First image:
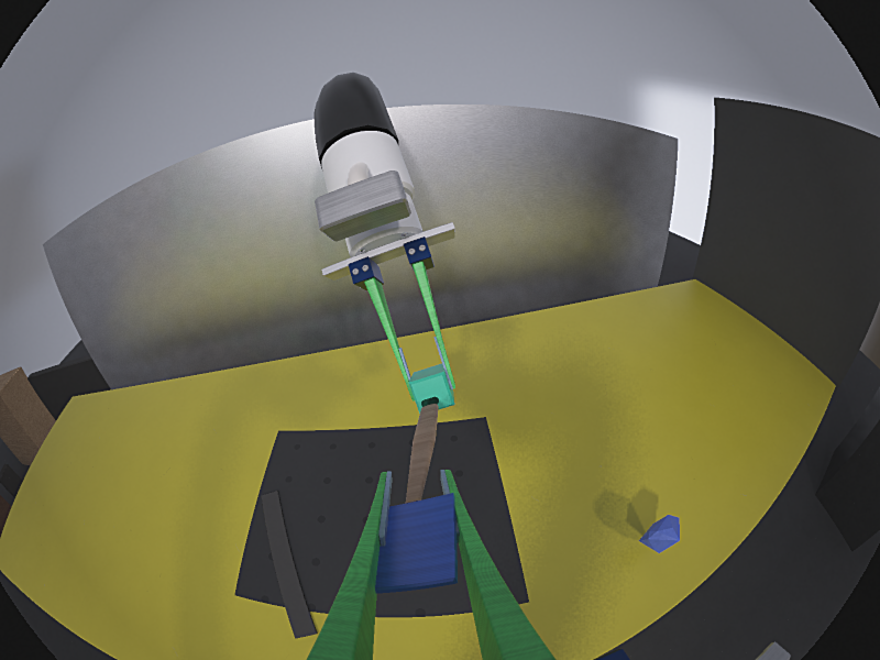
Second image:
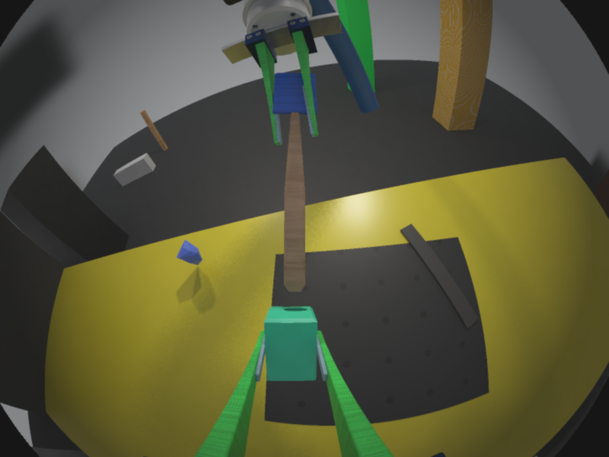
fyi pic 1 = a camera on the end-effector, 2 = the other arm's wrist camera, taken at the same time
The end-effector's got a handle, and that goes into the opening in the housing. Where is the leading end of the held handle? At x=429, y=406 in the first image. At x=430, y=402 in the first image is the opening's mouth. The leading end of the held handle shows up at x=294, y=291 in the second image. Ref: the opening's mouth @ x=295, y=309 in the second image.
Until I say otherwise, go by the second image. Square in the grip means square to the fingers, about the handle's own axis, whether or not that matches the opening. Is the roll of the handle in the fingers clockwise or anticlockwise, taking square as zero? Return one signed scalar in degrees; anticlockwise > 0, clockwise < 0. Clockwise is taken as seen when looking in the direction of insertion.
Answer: 17

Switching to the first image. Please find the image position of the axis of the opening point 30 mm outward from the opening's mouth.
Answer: x=427, y=416

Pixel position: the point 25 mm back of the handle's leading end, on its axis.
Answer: x=427, y=419

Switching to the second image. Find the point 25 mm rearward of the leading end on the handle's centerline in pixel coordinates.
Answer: x=294, y=247

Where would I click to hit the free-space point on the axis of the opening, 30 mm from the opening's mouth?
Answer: x=295, y=258

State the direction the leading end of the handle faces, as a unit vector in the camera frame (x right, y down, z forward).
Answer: [0.00, 0.99, -0.10]

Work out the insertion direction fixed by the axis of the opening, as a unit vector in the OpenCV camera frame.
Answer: [0.00, 0.99, -0.11]

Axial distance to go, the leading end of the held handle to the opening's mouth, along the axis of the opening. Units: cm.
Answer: 1.10 cm

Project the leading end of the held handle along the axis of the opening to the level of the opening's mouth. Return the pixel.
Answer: x=294, y=309

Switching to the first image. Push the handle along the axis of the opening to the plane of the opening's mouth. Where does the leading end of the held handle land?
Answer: x=430, y=402
